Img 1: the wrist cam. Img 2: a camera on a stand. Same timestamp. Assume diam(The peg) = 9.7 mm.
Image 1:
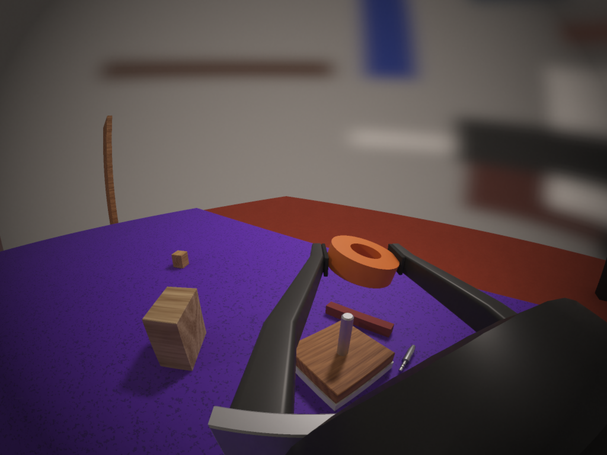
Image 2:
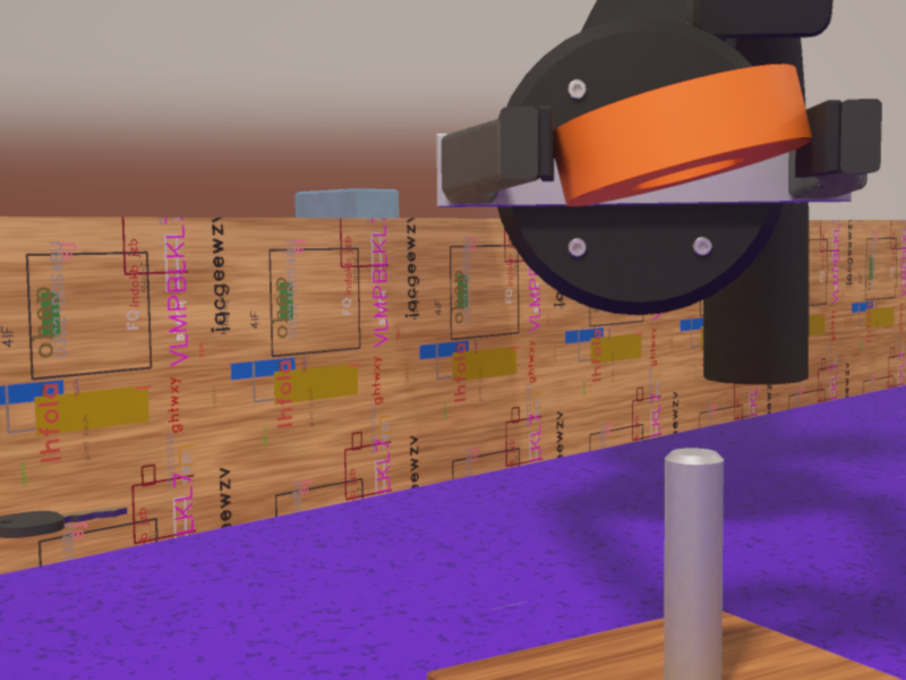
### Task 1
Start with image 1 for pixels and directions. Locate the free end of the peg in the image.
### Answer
(347, 315)
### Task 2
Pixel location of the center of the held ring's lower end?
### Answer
(359, 268)
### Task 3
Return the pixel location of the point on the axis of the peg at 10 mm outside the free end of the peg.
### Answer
(349, 305)
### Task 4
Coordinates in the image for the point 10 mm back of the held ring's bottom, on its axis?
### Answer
(364, 254)
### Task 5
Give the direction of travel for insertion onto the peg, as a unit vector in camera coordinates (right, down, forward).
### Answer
[-0.01, 0.97, 0.26]
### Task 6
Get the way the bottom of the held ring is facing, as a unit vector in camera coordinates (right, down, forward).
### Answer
[-0.25, 0.92, 0.30]
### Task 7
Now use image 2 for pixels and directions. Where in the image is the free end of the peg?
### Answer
(694, 452)
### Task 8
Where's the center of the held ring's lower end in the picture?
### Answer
(686, 174)
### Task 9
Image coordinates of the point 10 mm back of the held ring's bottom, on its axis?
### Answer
(673, 119)
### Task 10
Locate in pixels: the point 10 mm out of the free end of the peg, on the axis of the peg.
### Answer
(694, 393)
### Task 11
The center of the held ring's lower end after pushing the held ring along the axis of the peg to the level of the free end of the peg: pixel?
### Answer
(685, 437)
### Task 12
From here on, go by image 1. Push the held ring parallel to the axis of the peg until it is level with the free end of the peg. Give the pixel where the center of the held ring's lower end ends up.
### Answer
(351, 327)
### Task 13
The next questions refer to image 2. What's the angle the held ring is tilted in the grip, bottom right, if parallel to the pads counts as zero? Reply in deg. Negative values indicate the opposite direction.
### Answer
14
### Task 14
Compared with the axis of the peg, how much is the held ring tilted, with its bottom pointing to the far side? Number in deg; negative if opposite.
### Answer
-2
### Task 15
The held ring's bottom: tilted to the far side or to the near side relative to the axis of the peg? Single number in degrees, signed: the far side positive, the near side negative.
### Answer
-2
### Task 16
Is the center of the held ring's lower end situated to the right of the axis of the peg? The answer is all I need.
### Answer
no
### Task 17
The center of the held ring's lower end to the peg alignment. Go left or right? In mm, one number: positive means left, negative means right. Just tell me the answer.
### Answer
-1.6
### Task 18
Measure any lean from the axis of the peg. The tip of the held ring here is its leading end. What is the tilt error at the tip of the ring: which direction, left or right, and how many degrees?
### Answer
Right, 14°
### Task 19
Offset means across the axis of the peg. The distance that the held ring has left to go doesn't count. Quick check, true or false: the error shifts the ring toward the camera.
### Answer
False
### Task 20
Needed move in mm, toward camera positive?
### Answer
14.7 mm
